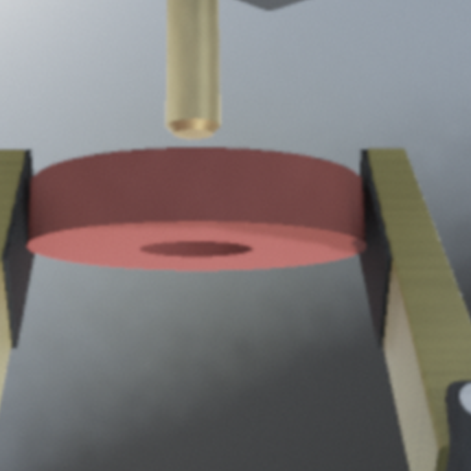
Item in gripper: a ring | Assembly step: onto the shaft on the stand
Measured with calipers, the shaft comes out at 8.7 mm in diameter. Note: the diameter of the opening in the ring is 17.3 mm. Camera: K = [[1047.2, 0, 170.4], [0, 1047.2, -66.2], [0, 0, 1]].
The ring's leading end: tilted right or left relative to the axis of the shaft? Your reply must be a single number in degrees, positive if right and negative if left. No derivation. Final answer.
0

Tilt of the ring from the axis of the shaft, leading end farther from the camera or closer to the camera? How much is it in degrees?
0°

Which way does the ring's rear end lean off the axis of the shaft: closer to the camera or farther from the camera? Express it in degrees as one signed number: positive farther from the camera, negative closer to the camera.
0

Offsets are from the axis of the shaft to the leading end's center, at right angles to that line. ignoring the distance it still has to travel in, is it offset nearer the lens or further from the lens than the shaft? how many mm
further from the lens, 2.9 mm

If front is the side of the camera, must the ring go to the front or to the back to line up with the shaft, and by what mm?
To the front, 2.9 mm.
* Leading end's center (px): [195, 183]
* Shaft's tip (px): [193, 134]
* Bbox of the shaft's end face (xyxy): [174, 129, 212, 139]
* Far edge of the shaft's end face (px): [193, 139]
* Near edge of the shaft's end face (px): [193, 129]
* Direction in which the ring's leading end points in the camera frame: [0.00, -0.91, 0.42]

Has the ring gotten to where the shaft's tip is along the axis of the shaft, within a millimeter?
No
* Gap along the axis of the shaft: 7.1 mm
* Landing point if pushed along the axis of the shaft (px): [195, 138]
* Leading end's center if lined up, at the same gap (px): [193, 180]
